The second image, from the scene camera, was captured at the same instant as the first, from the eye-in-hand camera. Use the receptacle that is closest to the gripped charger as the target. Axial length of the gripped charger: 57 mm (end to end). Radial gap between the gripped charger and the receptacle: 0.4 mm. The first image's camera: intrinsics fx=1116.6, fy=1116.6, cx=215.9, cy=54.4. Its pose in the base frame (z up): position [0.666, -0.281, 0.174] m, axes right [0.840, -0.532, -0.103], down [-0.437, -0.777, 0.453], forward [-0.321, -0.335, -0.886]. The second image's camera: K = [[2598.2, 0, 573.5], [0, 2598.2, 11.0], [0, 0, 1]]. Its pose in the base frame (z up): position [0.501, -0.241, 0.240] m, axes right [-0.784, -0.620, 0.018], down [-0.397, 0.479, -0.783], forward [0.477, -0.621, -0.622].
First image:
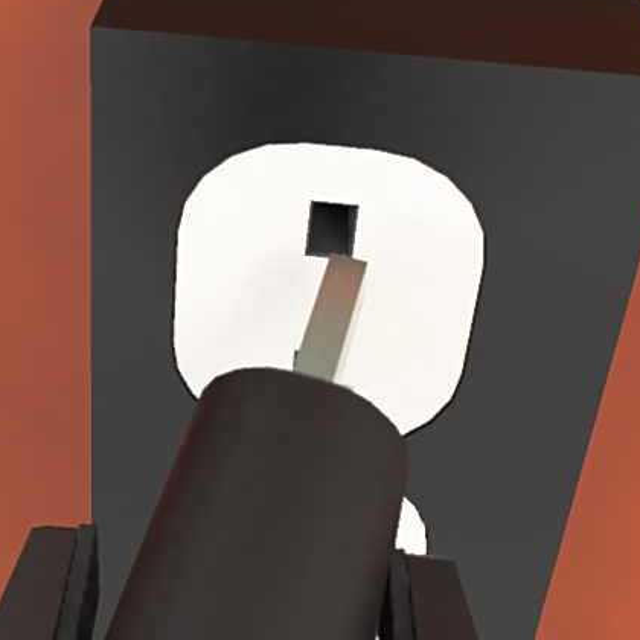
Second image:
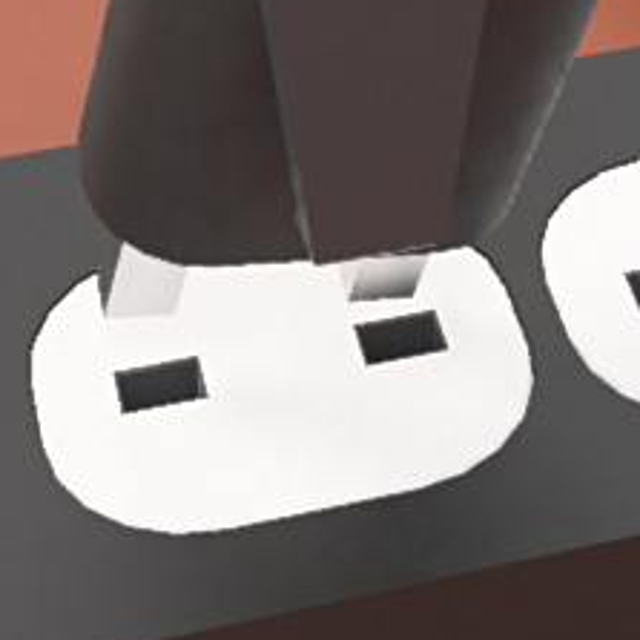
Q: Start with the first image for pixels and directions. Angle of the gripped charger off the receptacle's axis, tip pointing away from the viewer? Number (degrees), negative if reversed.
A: -11
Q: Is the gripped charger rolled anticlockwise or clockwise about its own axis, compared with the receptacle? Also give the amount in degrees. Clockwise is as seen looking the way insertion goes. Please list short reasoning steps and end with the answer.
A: Across its tip, its midline runs from [325, 332] to [360, 341]
Matched to the receptacle, that would run from [325, 332] to [360, 342]
So it's rolled about 1° anticlockwise
So: anticlockwise, 1°
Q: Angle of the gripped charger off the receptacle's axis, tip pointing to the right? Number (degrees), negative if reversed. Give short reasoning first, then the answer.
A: Tip at [342, 337]
30 mm back along its center line: [267, 593]
If it were straight, that would be at [341, 567]
The difference has a component of 74.7 px to the left
At about 11.12 px/mm, that's 74.7 / 11.12 = 6.7 mm
Its tail end leans asin(6.7 / 30) = 13° that way, so its tip points to the right
So: 13
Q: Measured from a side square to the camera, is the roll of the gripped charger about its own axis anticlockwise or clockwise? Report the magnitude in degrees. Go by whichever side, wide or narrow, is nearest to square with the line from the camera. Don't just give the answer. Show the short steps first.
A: Across its tip, its midline runs from [325, 332] to [360, 341]
Square to the camera, that would run from [325, 331] to [360, 343]
So it's rolled about 7° anticlockwise
So: anticlockwise, 7°
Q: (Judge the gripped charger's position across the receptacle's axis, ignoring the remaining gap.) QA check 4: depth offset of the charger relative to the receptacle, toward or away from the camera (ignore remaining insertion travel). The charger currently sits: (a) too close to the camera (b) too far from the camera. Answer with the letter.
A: a
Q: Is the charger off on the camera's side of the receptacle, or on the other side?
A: the camera's side
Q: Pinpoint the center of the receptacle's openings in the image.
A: [322, 306]
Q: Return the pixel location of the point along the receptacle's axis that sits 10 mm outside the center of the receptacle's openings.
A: [320, 365]
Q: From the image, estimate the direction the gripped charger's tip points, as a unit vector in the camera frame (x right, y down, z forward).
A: [0.31, -0.60, 0.73]
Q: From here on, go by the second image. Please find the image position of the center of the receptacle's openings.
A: [281, 360]
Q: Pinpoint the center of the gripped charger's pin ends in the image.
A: [256, 293]
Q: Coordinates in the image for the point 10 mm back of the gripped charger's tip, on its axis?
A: [278, 226]
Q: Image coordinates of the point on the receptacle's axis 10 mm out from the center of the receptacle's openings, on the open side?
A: [275, 281]
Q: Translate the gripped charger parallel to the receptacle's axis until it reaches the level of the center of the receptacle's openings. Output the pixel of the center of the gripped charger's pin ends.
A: [260, 346]
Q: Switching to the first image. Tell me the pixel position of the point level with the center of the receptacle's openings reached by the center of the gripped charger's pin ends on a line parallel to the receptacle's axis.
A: [342, 298]
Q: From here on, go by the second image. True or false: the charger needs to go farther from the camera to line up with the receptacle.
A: False
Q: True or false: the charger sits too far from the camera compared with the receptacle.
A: True
